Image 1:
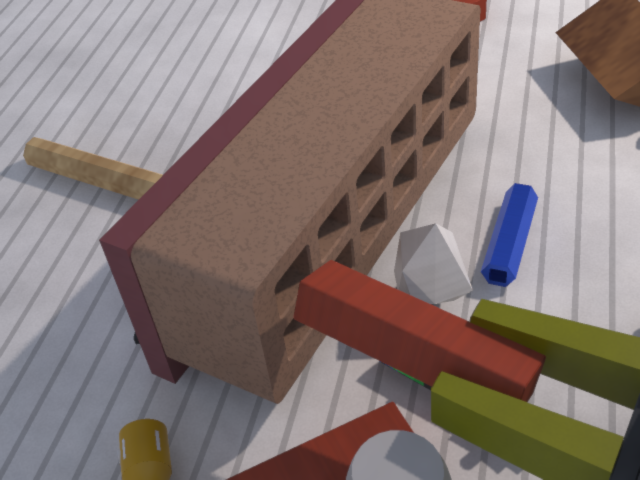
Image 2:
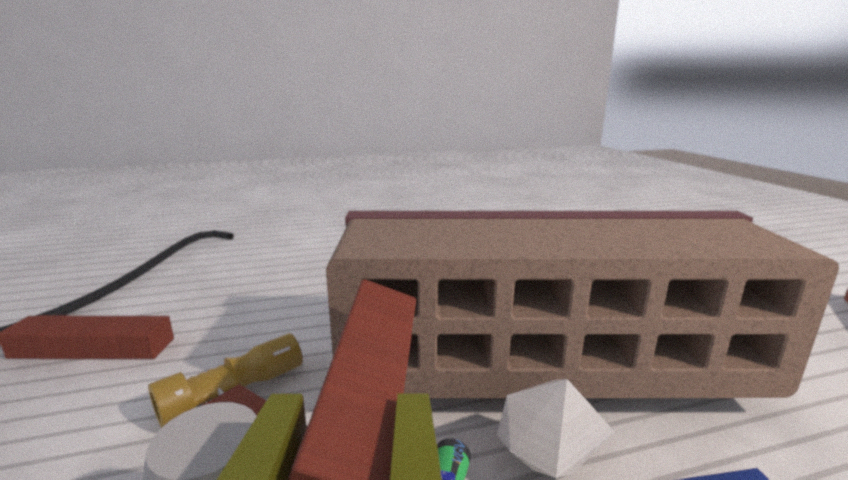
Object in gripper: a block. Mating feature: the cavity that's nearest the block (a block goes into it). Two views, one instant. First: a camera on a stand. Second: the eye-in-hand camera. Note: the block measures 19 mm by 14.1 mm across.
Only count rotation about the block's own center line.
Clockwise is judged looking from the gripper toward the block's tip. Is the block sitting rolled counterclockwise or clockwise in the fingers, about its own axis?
Clockwise

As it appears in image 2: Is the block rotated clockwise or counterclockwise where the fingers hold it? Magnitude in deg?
Clockwise, 21 deg

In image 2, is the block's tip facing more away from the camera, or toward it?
Away

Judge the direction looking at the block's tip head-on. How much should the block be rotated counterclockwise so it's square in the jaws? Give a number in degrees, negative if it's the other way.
-21

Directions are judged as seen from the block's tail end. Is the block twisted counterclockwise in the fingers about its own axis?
No
